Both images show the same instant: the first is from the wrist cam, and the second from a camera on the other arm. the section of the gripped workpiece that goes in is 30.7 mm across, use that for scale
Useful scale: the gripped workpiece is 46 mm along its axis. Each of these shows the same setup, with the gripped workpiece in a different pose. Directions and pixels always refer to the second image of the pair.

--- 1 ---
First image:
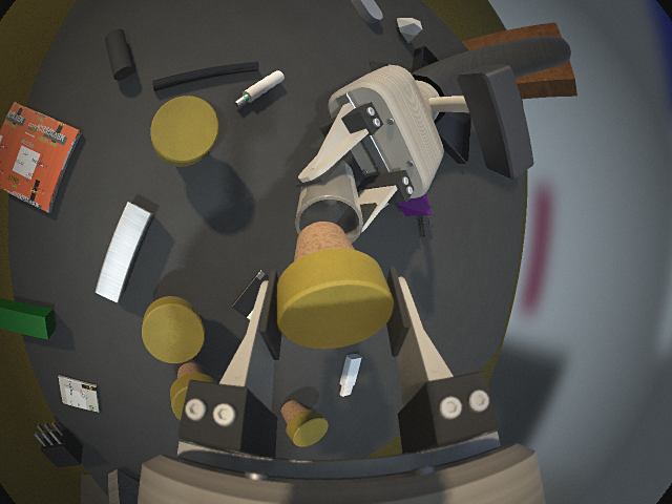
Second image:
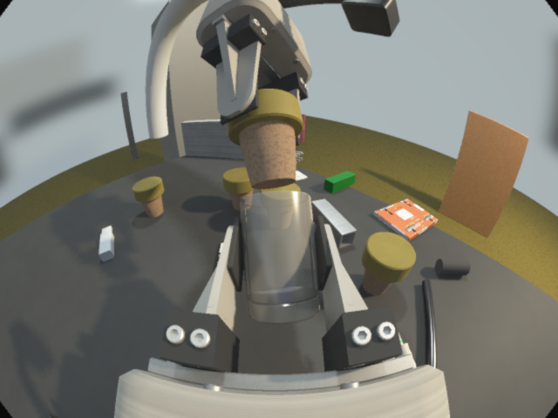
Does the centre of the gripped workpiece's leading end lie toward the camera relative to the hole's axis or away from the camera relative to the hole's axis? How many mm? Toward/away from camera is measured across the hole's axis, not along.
Away, 4.5 mm

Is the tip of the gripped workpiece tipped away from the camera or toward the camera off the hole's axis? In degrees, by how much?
Away, 7°

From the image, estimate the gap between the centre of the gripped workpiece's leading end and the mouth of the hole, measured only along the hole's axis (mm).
10.0 mm

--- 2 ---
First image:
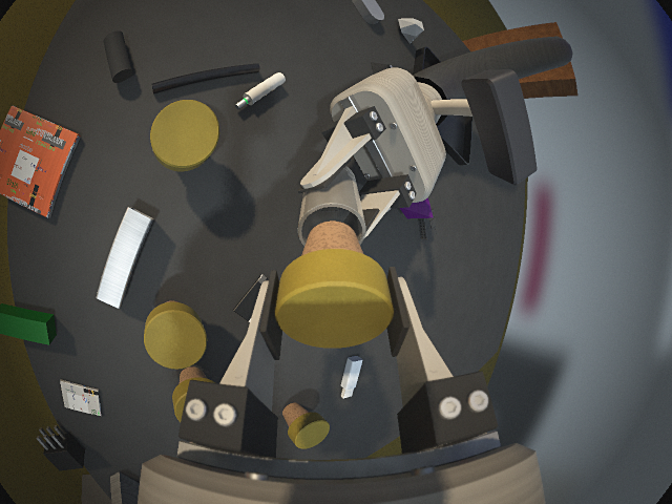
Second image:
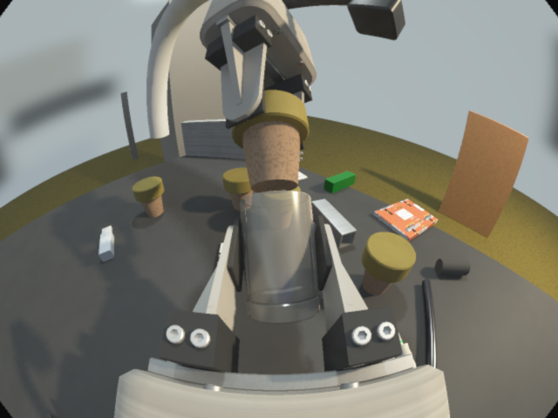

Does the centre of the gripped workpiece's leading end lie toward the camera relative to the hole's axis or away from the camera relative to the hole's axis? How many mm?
0.0 mm

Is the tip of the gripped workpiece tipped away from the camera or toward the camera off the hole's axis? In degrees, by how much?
0°

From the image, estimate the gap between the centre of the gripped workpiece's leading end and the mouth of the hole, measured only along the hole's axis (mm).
6.8 mm

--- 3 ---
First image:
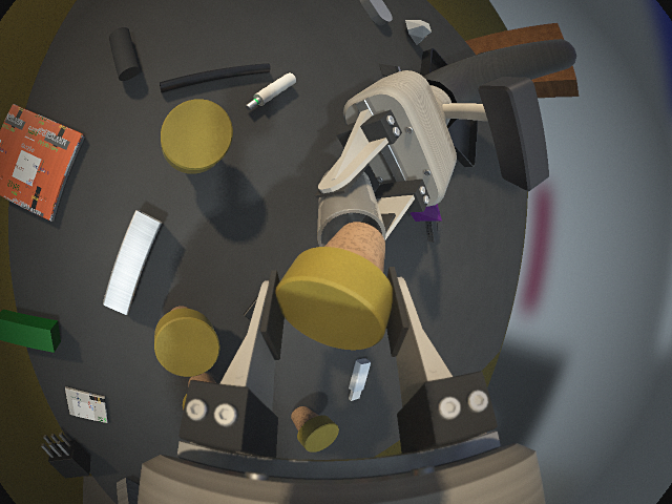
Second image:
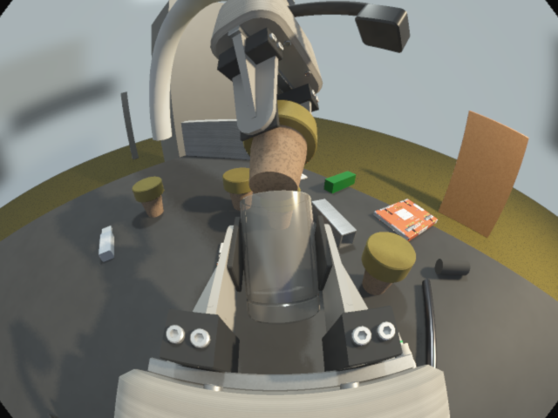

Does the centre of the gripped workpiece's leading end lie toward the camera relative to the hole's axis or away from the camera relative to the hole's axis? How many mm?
Toward, 4.4 mm

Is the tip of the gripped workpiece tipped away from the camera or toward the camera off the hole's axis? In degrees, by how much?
Toward, 19°

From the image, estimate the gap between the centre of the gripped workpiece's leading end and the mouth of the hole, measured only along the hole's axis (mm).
5.4 mm
